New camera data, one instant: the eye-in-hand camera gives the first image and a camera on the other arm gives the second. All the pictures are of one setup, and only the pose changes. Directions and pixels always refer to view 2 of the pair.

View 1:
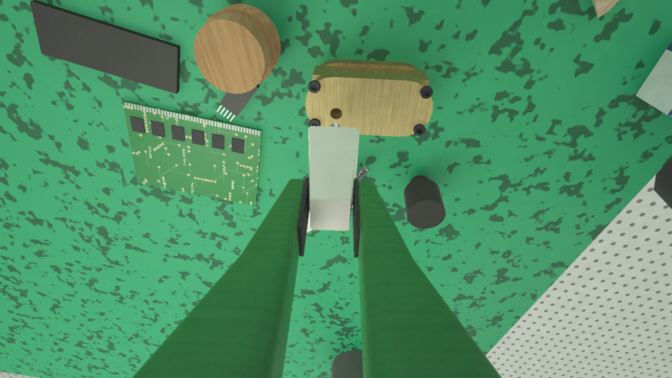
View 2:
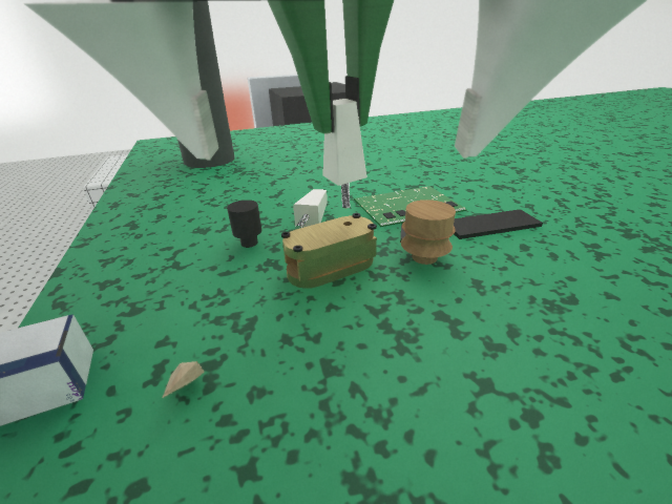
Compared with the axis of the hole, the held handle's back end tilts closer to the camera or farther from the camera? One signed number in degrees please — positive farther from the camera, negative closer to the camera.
-2.4

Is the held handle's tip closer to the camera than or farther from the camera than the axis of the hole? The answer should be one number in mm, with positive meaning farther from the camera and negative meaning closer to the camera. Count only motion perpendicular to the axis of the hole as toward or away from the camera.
1
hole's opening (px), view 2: (347, 223)
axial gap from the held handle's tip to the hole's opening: 13 mm

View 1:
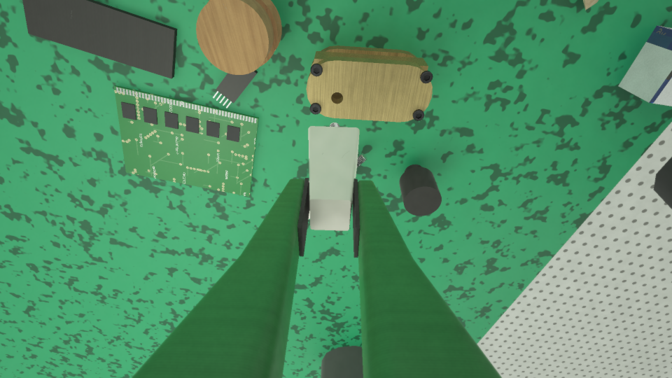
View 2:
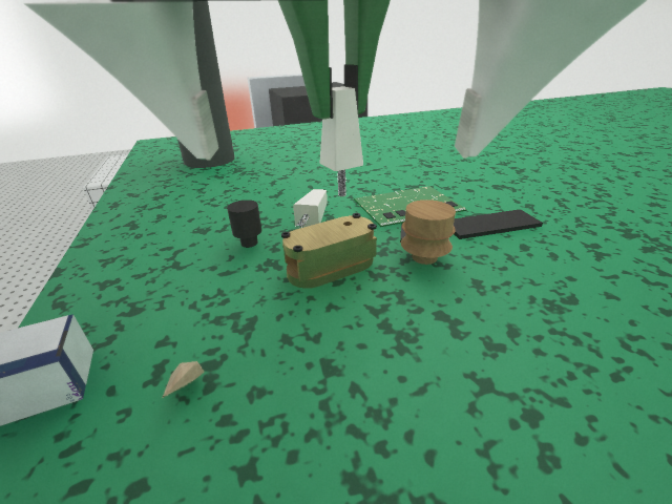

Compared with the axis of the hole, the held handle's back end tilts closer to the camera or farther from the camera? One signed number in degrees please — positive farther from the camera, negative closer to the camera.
0.0

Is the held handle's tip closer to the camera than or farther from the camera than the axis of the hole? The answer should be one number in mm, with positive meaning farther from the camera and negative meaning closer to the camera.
8
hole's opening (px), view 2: (347, 223)
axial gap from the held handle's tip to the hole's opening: 20 mm

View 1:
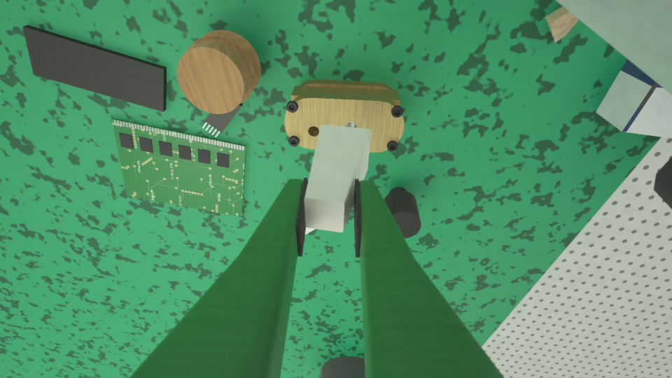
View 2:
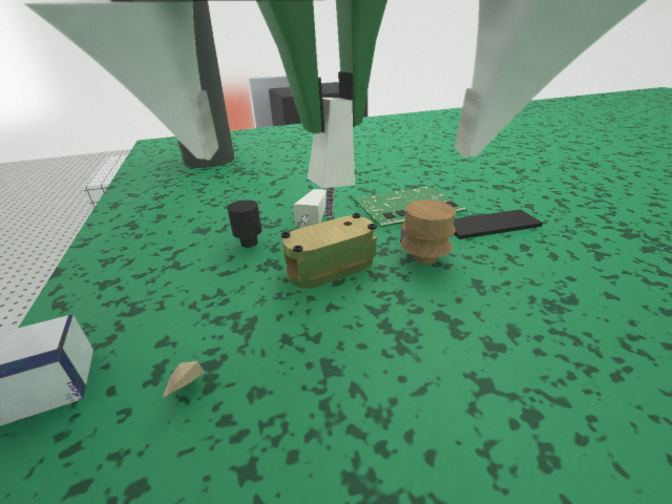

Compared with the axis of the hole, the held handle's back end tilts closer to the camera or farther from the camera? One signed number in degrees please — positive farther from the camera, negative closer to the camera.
3.9

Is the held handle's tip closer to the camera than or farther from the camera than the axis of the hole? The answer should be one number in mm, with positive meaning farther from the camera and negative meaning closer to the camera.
-22
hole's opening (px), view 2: (347, 223)
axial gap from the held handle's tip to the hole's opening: 18 mm

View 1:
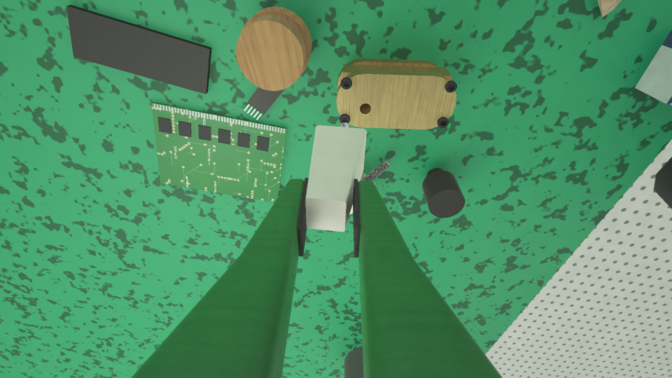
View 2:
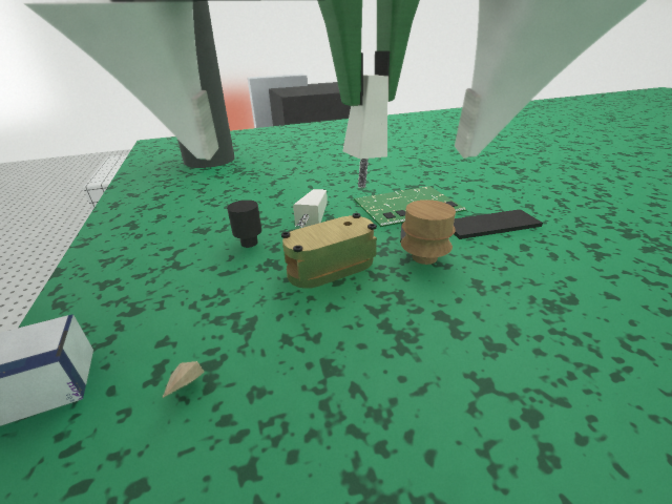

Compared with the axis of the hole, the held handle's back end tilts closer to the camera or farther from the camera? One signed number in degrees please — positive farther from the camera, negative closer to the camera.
3.2

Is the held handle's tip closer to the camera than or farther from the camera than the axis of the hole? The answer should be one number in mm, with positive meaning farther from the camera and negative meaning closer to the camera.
6
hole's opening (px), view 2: (347, 223)
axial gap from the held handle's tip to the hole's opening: 27 mm

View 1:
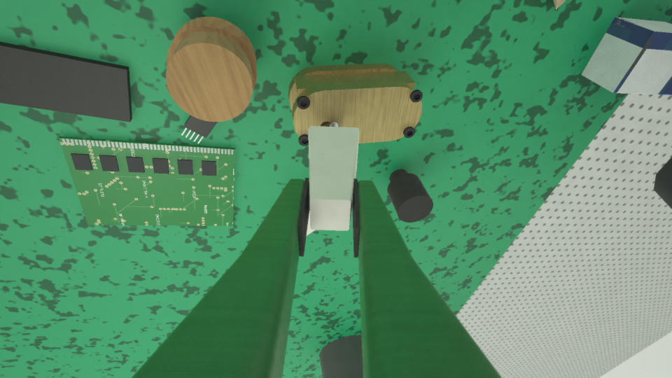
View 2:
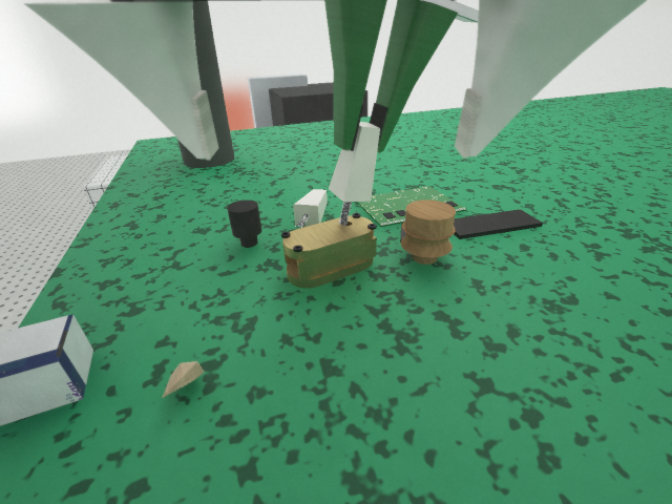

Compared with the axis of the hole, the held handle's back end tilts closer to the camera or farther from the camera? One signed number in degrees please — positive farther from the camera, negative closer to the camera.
1.6

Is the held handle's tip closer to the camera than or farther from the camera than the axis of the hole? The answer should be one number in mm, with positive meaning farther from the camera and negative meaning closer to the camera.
-2
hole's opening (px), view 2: (347, 223)
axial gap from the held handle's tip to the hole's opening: 1 mm
